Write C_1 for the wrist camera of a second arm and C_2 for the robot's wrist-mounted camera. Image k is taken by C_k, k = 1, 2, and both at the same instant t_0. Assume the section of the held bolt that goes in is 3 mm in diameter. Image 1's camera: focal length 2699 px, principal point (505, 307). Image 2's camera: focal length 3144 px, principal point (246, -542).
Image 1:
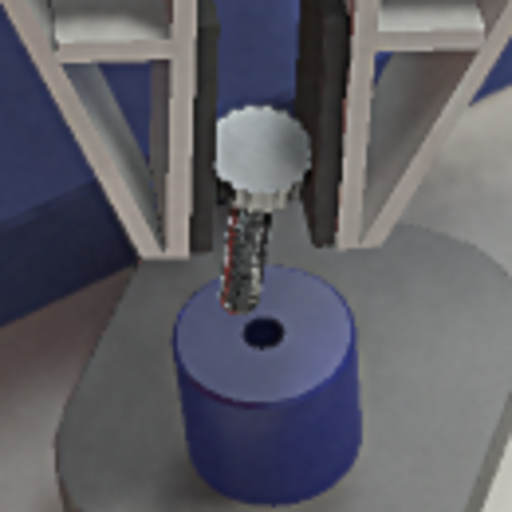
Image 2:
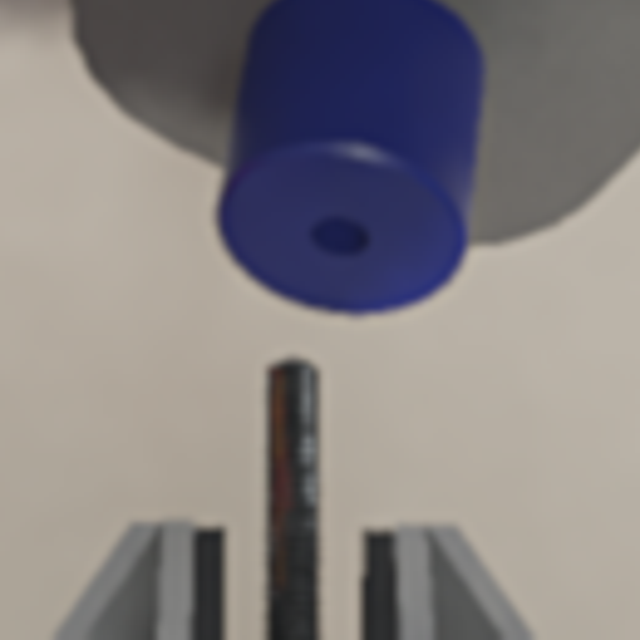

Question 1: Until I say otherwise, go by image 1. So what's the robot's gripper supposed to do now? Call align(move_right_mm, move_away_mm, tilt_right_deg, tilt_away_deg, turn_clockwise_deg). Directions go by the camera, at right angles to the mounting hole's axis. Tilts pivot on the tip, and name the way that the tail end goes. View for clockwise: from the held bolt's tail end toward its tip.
align(1.5, 2.5, -8, 9, 0)
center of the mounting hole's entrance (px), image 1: (263, 333)
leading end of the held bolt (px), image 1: (239, 299)
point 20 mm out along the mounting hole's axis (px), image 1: (244, 154)
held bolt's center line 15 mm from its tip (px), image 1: (255, 186)
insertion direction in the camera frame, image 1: [0.00, 0.63, 0.77]
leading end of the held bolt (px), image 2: (292, 370)
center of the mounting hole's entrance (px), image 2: (339, 236)
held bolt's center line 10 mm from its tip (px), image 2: (292, 548)
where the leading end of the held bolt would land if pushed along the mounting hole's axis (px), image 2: (309, 263)
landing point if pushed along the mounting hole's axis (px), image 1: (246, 361)
